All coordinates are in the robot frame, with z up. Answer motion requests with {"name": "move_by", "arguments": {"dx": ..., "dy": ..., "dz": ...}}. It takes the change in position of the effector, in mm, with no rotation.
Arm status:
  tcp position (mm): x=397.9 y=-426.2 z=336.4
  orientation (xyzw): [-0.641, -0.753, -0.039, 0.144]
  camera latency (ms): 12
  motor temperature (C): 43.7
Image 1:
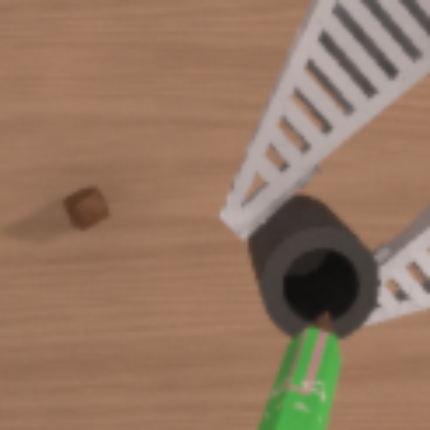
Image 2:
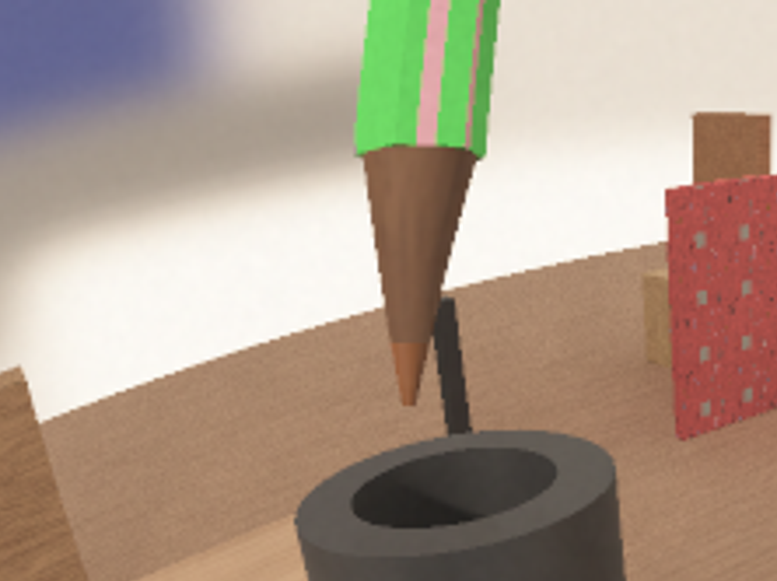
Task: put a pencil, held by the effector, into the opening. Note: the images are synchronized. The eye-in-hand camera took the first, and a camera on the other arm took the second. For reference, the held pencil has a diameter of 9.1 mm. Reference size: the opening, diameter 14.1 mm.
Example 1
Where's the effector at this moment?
x=397.9 y=-426.2 z=336.4
